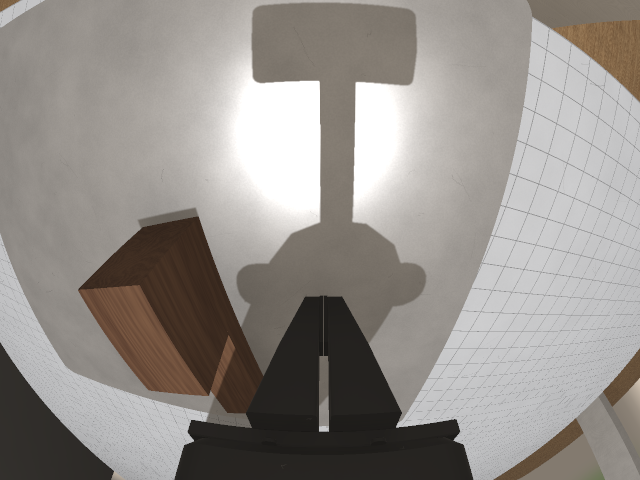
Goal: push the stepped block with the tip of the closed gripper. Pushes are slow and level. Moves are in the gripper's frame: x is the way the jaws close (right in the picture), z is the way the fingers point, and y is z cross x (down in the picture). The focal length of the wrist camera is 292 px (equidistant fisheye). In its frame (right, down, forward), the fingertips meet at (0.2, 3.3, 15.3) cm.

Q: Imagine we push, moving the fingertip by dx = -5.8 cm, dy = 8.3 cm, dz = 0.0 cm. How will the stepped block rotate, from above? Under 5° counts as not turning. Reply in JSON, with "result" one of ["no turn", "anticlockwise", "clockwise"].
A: {"result": "clockwise"}
